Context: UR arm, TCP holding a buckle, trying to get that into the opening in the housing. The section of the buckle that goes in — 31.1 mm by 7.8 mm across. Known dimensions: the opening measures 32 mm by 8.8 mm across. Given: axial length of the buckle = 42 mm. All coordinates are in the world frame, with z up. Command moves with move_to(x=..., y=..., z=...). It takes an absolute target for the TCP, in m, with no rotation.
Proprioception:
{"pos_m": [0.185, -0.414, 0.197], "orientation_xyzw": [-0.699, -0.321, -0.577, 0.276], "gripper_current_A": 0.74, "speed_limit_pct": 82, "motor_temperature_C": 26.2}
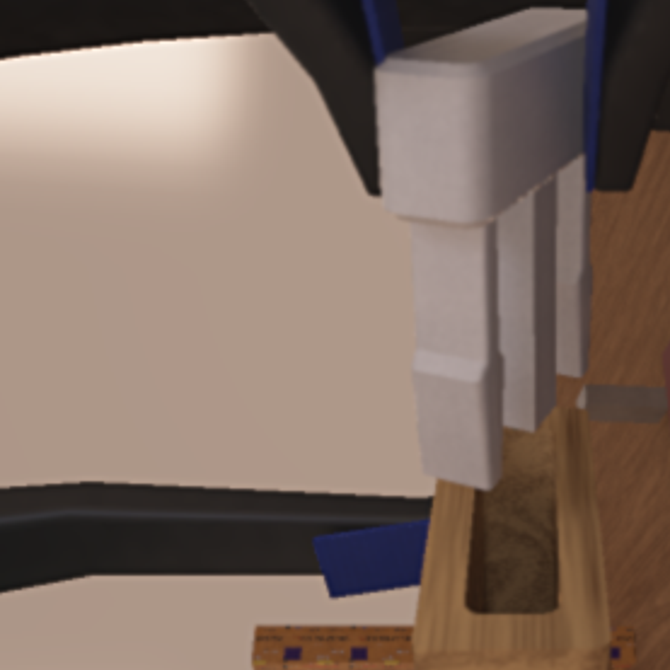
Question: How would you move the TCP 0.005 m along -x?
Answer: move_to(x=0.180, y=-0.414, z=0.197)
